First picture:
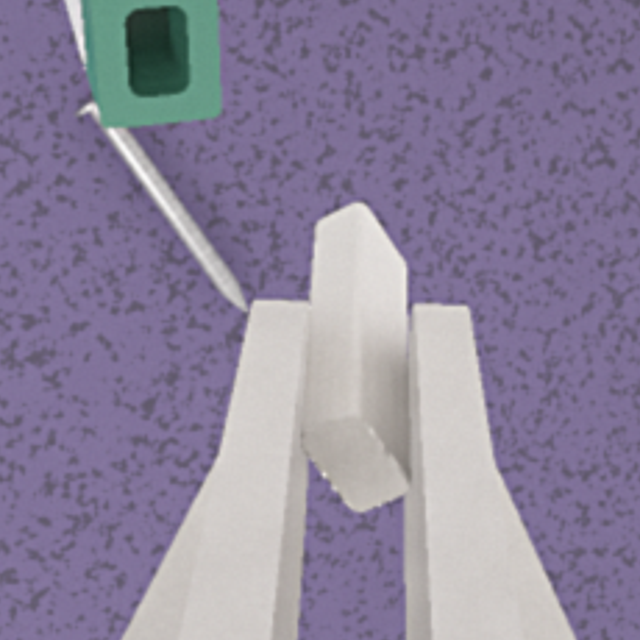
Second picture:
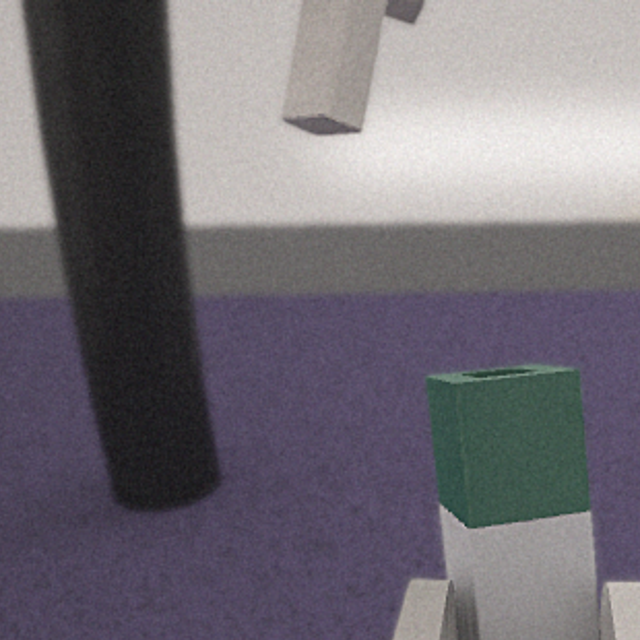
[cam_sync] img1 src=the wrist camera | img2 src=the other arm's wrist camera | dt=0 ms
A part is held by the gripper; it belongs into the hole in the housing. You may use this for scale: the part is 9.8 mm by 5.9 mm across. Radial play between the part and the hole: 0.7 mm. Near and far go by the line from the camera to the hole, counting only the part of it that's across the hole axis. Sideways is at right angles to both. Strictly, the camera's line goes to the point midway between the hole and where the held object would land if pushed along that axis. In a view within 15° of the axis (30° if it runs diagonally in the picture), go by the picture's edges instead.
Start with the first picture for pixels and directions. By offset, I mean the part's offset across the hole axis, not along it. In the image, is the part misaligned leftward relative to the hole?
No
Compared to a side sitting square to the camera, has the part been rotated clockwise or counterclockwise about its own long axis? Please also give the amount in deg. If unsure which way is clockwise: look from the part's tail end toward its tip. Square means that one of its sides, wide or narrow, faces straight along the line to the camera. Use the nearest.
counterclockwise, 31.8 degrees
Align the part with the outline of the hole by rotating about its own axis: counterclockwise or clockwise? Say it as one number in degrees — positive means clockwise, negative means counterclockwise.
31.7
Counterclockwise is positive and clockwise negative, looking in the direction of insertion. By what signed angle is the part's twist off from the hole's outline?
+31.7°
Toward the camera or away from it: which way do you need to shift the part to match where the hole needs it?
Toward
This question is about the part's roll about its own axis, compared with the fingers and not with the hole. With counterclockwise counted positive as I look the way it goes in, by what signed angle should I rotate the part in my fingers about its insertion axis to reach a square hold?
-31.7°
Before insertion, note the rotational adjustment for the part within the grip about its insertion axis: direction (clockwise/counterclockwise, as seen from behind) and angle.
Clockwise, 31.7°
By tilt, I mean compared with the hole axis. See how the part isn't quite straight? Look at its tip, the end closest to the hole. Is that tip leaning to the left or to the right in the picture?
Right
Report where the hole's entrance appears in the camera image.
(158, 52)
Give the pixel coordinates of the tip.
(361, 246)
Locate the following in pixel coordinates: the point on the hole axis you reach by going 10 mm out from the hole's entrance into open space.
(172, 86)
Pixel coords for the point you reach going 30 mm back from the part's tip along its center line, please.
(355, 442)
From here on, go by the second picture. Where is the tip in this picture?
(321, 127)
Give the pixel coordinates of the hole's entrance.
(498, 372)
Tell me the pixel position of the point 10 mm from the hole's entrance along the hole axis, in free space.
(489, 284)
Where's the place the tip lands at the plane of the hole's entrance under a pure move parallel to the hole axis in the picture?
(352, 382)
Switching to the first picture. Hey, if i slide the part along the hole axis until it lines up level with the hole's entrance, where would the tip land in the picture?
(290, 124)
